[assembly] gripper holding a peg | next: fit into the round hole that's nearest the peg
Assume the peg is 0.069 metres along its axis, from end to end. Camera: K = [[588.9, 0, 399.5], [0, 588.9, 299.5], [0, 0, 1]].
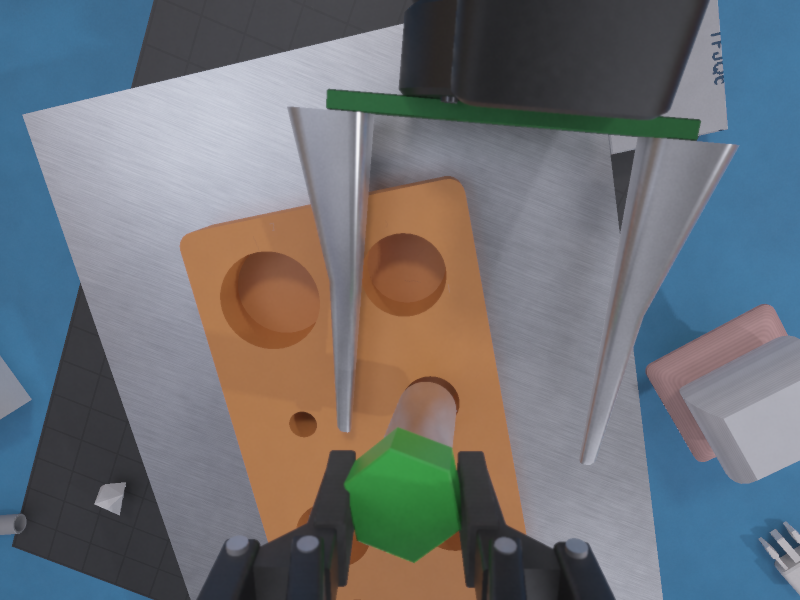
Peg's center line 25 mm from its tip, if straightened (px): [425, 444]

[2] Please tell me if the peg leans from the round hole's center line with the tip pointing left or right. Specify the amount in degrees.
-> 4 degrees right

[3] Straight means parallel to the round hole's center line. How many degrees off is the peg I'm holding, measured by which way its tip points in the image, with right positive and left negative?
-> 4°

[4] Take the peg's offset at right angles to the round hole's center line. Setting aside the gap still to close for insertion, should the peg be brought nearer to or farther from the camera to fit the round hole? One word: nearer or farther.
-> farther

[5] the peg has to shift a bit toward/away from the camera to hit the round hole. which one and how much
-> away, 3 mm
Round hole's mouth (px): [430, 403]
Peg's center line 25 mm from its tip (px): [419, 437]
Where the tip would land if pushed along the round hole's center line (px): [427, 396]
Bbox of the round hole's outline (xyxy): [401, 376, 459, 429]
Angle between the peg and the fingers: 11 degrees
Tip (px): [426, 410]
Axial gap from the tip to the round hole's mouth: 12 mm

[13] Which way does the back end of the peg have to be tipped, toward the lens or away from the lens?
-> Away from the lens
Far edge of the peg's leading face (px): [425, 438]
